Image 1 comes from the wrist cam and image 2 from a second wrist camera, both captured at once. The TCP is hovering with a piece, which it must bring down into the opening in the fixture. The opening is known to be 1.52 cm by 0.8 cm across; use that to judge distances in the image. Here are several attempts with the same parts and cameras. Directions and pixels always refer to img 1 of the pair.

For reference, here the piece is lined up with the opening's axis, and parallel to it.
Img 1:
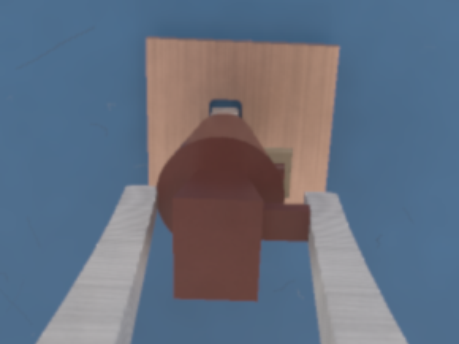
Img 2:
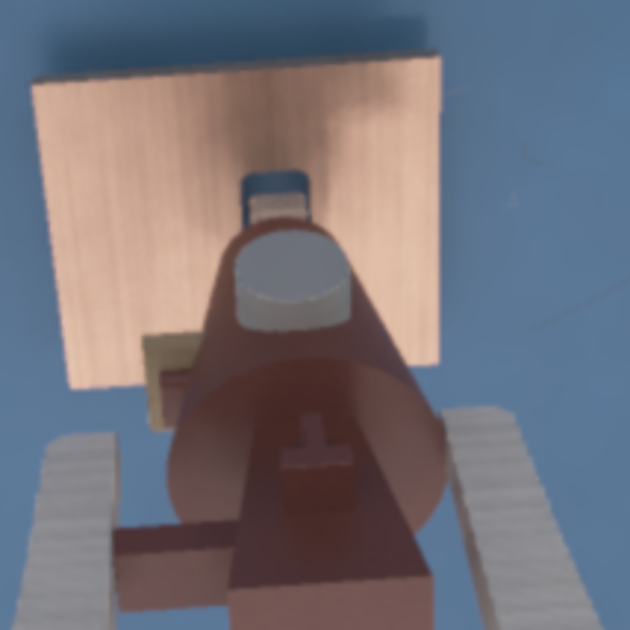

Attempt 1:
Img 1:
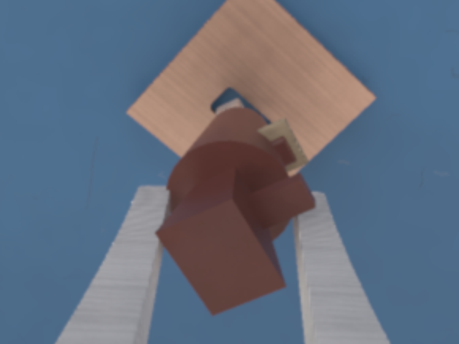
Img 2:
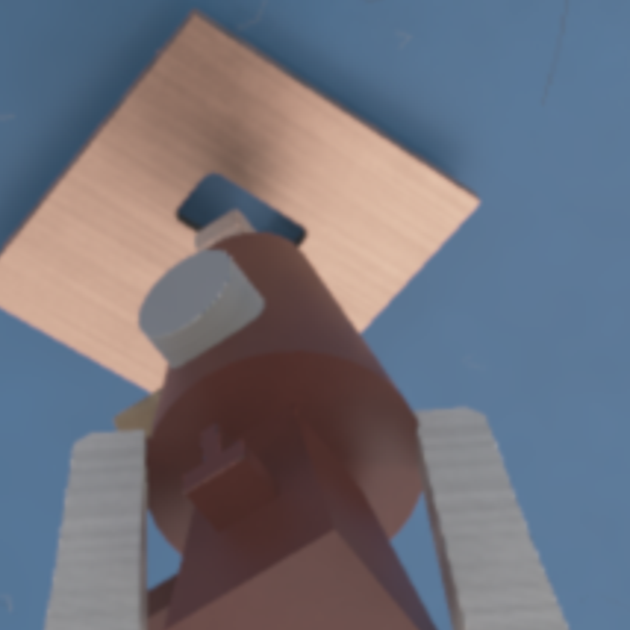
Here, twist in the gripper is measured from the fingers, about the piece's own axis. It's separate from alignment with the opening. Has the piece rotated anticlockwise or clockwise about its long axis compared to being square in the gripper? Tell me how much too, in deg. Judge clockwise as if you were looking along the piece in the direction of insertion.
30° anticlockwise

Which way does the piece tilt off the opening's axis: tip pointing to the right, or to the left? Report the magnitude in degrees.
2° right
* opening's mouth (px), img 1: (241, 116)
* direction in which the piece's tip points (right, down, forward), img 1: [0.04, -0.52, 0.85]
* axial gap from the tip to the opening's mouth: 6.8 mm

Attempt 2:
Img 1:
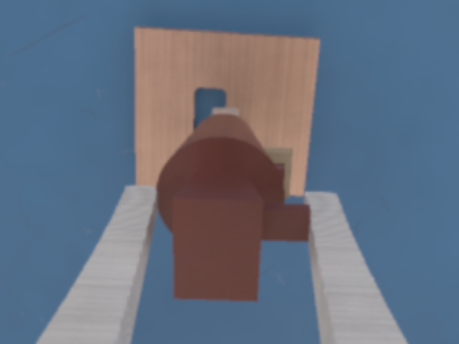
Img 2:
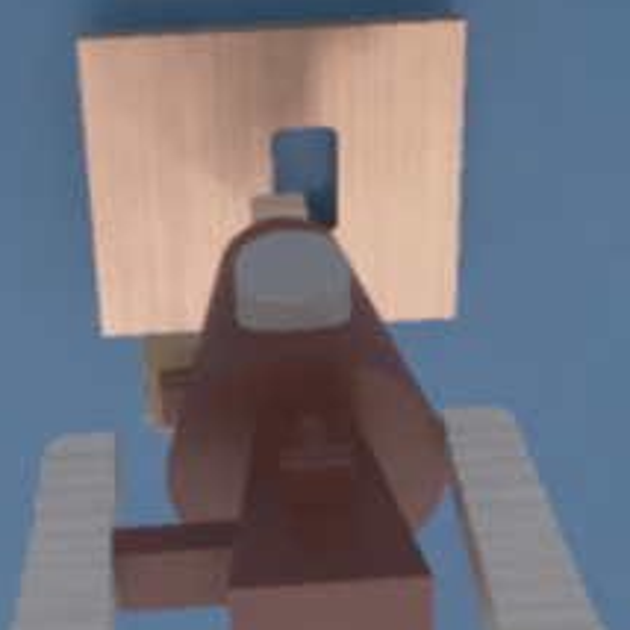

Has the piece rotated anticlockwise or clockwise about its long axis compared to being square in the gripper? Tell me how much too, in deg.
0°

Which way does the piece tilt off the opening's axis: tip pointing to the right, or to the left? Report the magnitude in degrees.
0°
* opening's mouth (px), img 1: (209, 116)
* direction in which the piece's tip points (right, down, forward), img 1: [-0.01, -0.46, 0.89]
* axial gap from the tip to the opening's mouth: 11.2 mm

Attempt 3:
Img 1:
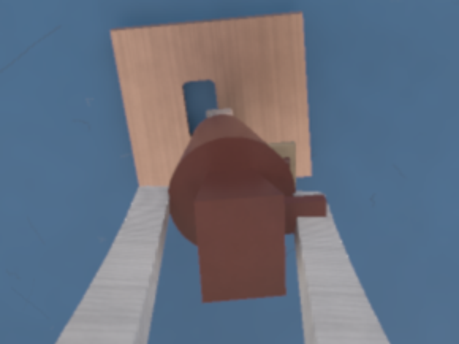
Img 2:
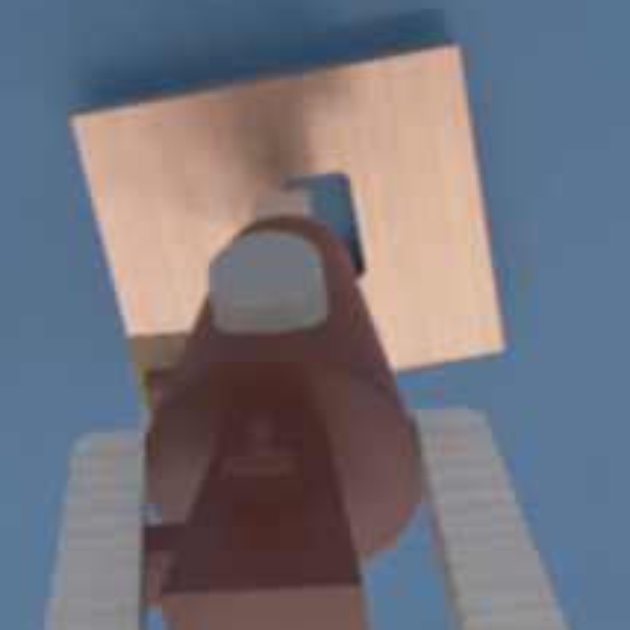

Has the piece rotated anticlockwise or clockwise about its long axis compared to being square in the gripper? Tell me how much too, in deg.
5° anticlockwise

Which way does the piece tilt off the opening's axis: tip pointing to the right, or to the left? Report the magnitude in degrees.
5° left
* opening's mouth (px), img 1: (201, 109)
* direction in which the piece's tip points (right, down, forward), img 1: [-0.11, -0.45, 0.89]
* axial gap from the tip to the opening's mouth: 6.5 mm
